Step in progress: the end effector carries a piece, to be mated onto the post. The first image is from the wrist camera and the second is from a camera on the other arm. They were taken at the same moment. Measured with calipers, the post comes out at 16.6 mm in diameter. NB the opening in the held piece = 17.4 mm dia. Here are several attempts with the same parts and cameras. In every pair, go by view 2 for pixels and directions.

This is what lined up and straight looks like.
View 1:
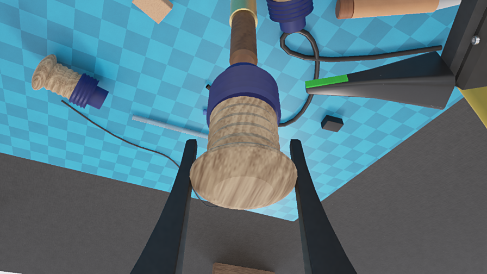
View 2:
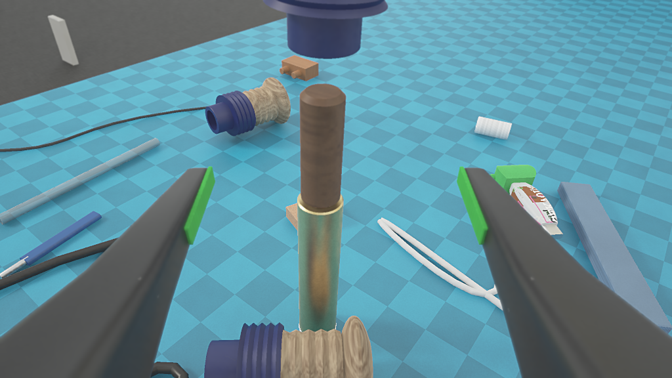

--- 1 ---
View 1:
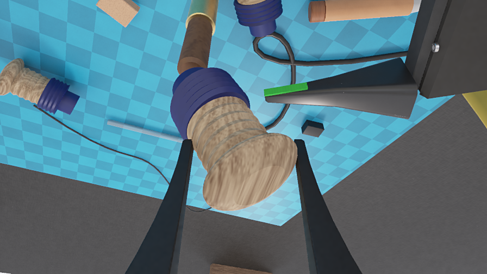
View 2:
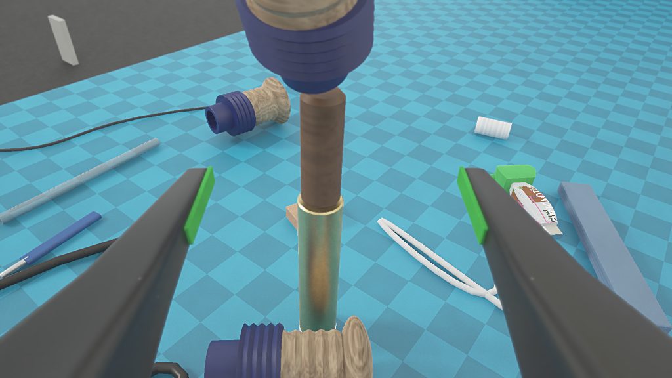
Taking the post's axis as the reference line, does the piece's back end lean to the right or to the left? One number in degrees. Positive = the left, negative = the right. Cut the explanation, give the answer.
5.8
